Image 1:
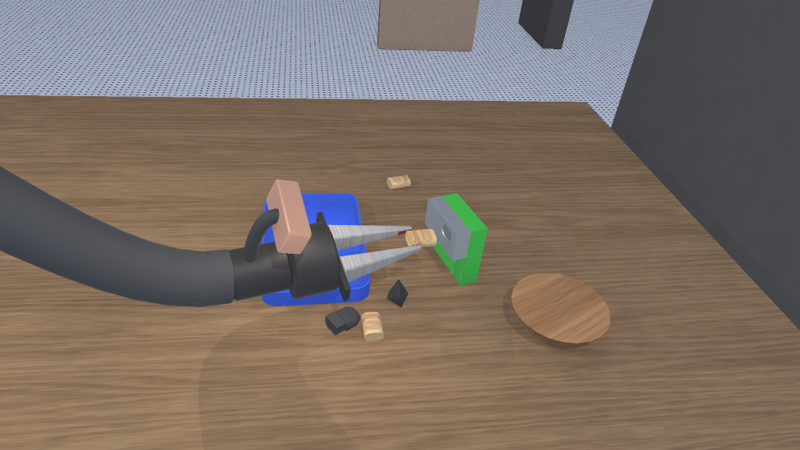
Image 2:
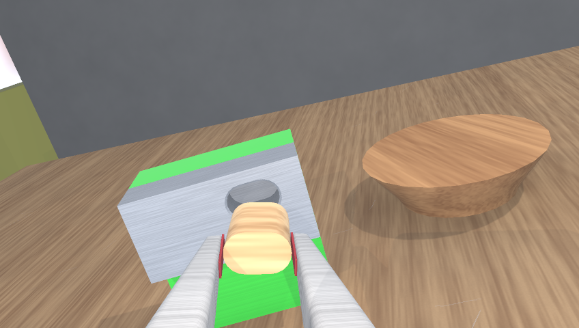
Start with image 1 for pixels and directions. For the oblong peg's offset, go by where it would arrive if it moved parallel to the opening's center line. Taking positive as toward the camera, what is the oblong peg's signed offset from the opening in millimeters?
+1.8 mm
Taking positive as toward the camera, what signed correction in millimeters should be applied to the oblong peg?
-1.8 mm
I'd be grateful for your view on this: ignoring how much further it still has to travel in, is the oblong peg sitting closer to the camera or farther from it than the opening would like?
closer
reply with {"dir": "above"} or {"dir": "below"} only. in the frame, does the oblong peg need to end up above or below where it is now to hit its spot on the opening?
{"dir": "above"}
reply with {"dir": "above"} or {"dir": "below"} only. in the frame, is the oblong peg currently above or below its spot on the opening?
{"dir": "below"}
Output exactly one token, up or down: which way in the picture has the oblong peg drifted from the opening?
down
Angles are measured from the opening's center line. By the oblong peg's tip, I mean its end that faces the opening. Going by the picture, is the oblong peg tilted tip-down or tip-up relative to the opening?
tip-down
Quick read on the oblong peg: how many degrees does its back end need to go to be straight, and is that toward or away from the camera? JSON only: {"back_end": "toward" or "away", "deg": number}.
{"back_end": "away", "deg": 5}
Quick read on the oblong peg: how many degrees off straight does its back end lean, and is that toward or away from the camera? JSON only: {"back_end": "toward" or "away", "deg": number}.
{"back_end": "toward", "deg": 5}
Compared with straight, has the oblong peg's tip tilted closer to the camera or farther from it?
Farther from the camera.
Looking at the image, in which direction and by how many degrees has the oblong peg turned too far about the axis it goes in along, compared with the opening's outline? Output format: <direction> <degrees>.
clockwise 16
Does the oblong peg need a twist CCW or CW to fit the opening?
It needs a 16° twist CCW.
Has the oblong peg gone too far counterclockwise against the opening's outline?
No
